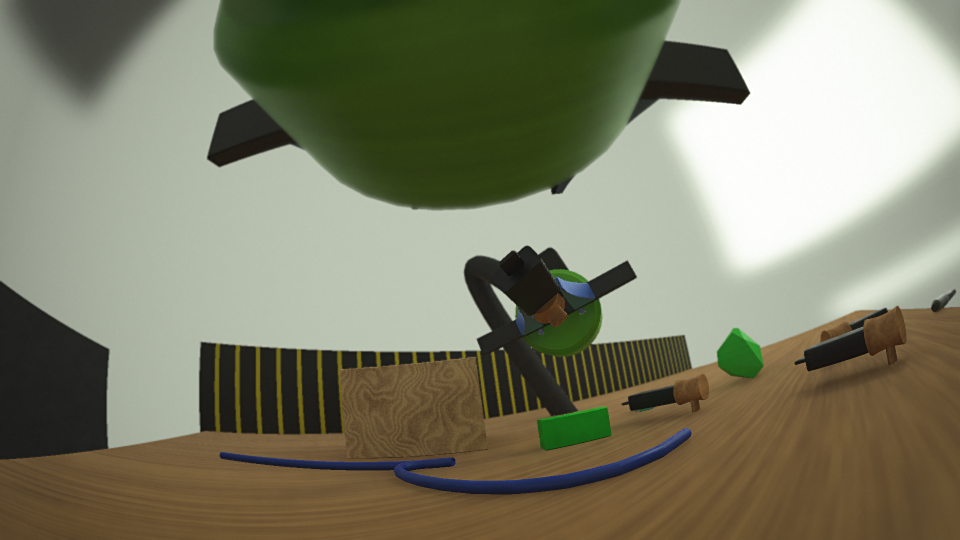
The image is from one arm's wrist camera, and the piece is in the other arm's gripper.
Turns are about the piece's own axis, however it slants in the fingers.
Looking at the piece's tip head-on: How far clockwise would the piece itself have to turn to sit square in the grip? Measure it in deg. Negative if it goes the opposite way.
15
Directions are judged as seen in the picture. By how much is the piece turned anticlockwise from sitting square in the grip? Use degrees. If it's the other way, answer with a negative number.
15
